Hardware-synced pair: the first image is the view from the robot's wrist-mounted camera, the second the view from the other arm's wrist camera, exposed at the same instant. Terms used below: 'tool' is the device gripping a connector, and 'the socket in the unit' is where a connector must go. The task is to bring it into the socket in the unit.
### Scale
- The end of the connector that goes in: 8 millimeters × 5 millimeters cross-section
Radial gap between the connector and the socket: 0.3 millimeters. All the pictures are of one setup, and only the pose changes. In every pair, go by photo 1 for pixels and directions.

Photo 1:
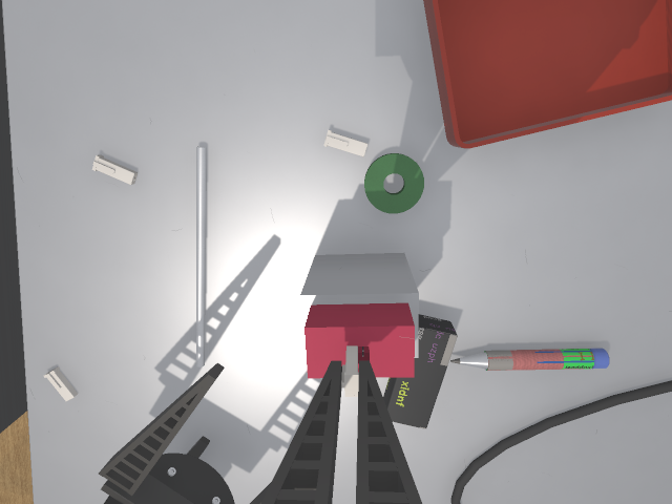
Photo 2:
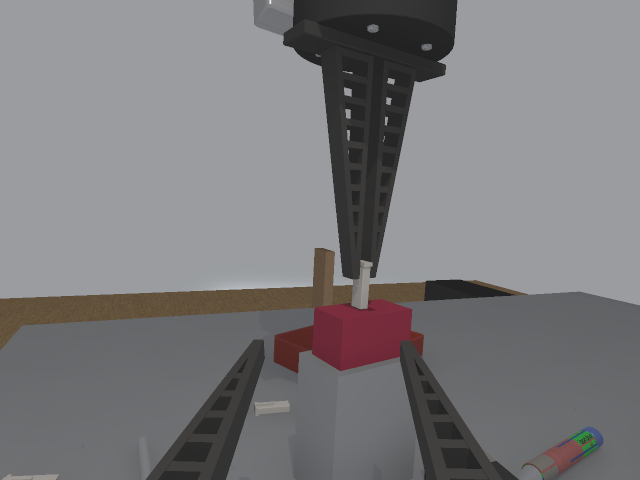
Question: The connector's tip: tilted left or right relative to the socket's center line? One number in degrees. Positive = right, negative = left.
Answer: -1
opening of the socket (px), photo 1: [363, 355]
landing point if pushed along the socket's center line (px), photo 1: [352, 352]

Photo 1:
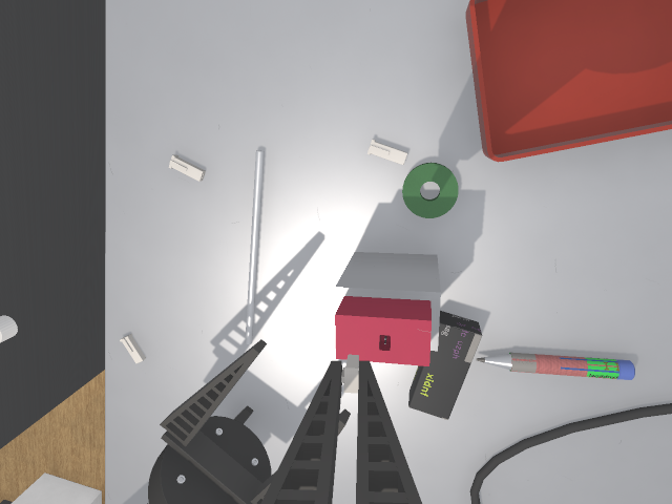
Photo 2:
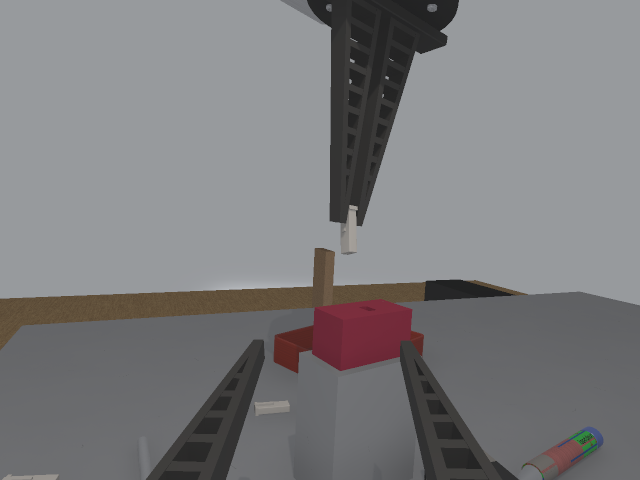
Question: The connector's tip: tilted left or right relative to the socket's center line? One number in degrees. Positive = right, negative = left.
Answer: -4
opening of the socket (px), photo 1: [384, 342]
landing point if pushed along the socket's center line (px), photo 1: [362, 333]

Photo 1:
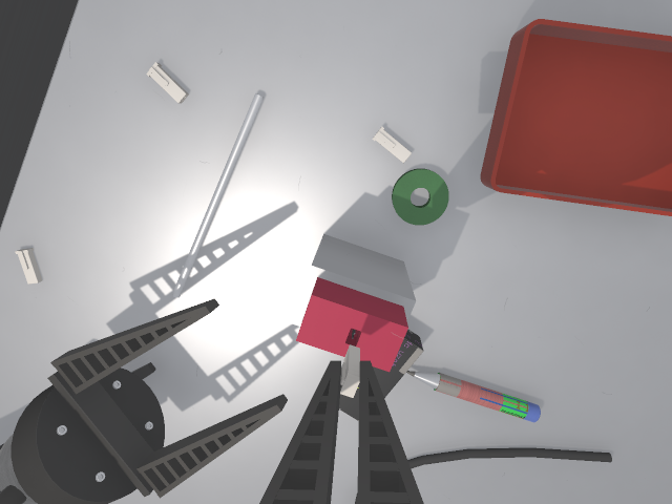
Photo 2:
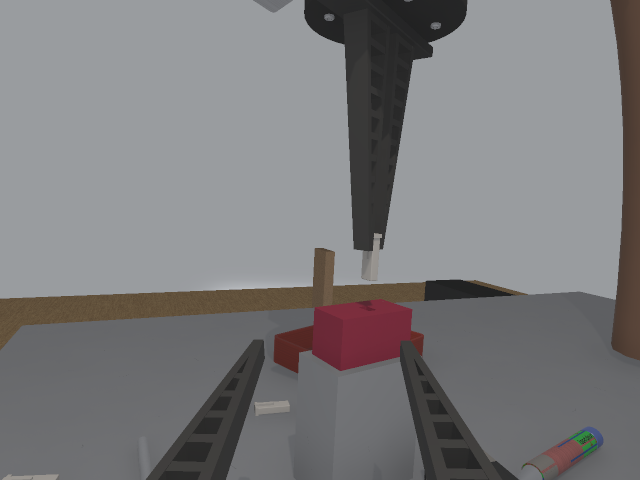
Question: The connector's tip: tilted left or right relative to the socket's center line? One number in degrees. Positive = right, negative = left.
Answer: 0
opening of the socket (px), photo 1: [353, 337]
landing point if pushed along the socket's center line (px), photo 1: [353, 337]

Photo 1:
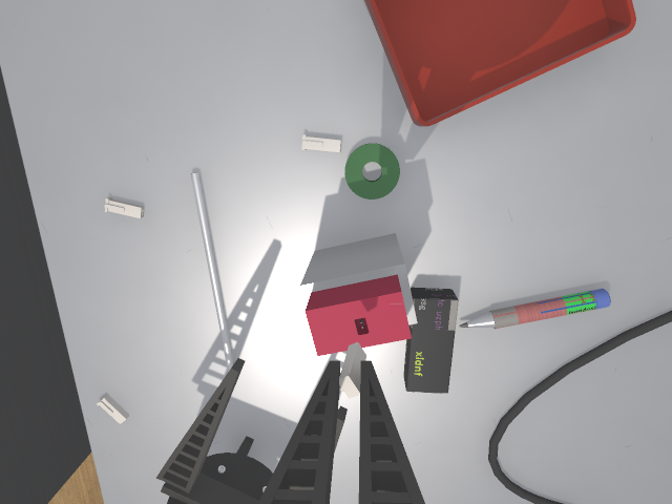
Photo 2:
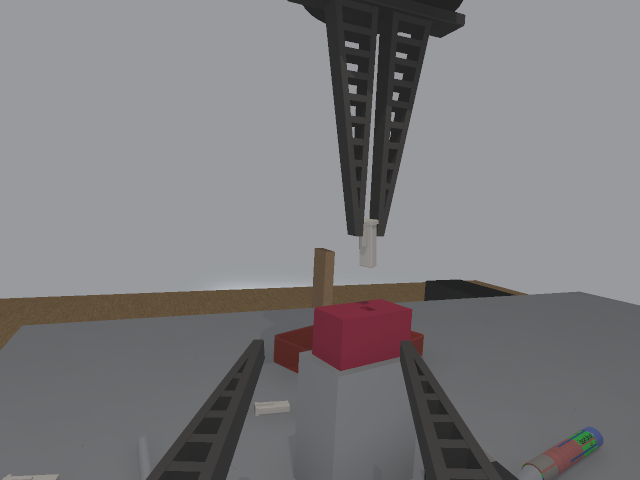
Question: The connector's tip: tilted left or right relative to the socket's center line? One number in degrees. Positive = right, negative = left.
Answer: 7
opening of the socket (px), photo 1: [361, 326]
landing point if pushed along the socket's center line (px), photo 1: [358, 327]
